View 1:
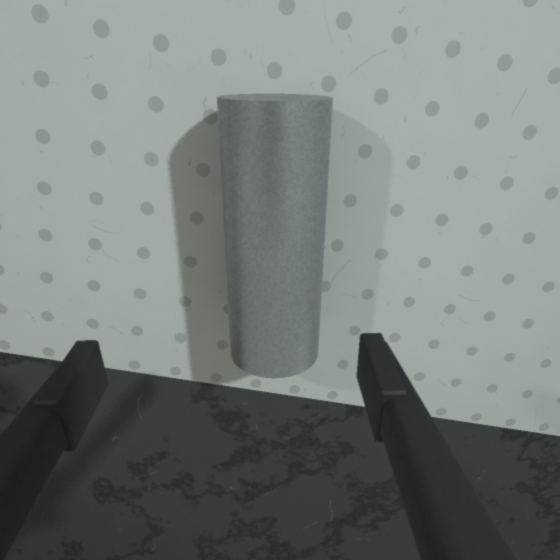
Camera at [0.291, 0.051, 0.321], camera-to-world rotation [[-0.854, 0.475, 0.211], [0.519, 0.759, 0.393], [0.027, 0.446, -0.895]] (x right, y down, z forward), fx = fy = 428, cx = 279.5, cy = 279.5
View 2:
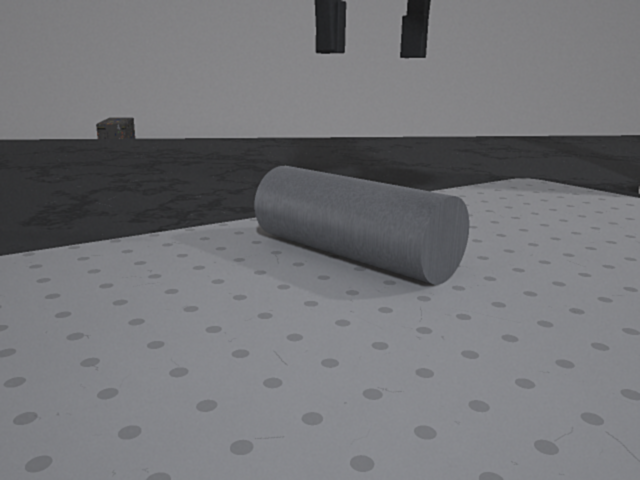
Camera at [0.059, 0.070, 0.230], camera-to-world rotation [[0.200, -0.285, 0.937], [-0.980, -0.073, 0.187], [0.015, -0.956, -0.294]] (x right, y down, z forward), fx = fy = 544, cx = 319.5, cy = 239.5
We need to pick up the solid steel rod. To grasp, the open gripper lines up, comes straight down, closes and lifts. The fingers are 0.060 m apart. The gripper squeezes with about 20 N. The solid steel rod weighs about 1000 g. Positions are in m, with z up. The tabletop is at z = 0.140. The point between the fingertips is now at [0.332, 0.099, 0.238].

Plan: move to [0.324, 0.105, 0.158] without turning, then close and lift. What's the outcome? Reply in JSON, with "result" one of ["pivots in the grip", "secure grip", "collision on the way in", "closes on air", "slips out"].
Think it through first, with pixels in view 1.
Open fingertips: [196, 241] and [344, 238]
Their height above the table: 0.018 m
Way in: clear.
The fingers overlap it by 0.022 m from their tips.
Width at the pads: 0.039 m
Once gripped, the pads press on it head-on.
Weight: about 1000 g
Center of mass: [274, 240], 0.000 m horizontally from the middle of where it's gripped
The pads can hold that.
Answer: {"result": "secure grip"}

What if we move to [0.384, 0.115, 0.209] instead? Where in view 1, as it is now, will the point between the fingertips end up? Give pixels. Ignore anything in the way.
[137, 405]

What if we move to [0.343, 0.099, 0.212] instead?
[206, 322]

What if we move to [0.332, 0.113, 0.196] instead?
[263, 310]

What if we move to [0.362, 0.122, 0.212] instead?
[199, 398]

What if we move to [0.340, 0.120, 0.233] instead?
[251, 415]

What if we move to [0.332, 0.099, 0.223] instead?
[235, 324]

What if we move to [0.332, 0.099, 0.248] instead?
[228, 388]

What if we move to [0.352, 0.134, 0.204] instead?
[247, 391]
